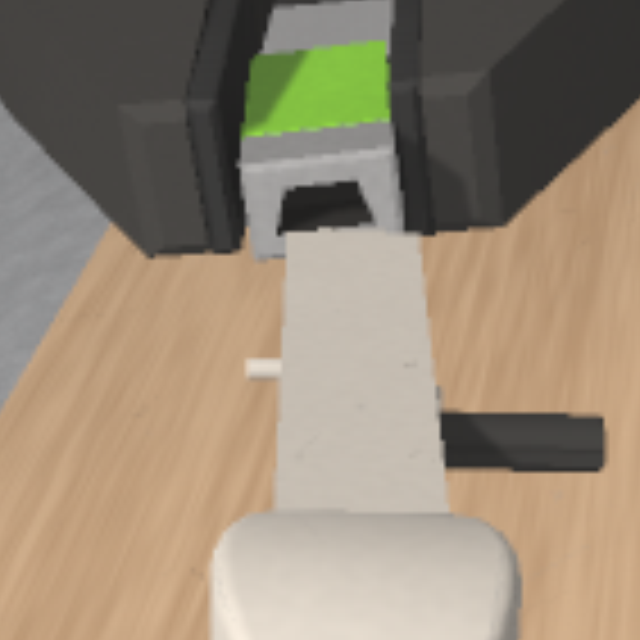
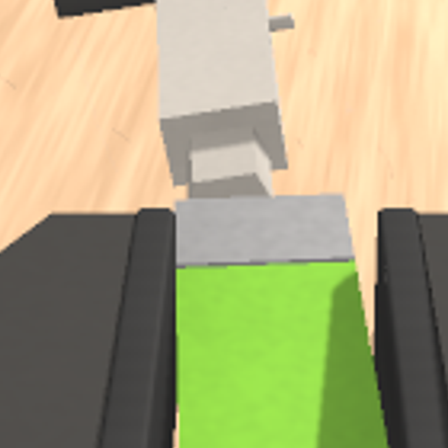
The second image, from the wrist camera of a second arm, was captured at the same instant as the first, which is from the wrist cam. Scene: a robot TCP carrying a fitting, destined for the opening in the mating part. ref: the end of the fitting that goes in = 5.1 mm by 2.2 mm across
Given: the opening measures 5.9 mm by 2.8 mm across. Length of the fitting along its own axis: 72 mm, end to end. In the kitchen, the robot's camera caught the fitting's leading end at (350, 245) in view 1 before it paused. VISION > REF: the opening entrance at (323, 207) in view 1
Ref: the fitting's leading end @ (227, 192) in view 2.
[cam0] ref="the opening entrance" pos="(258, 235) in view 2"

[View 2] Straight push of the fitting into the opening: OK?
Not yet. Twist the fitting 9° counterclockwise, as seen from its tail end. Shift the fitting 2 mm right and 1 mm towards the camera. Then slide it straight in.
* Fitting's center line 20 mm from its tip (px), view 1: (354, 391)
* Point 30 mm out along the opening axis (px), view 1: (322, 424)
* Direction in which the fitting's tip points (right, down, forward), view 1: [-0.02, -0.45, 0.89]
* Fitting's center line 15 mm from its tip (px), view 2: (217, 52)
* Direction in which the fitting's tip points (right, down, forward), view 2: [0.07, 0.55, -0.84]
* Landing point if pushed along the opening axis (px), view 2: (231, 247)
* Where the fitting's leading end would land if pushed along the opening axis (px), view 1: (349, 216)
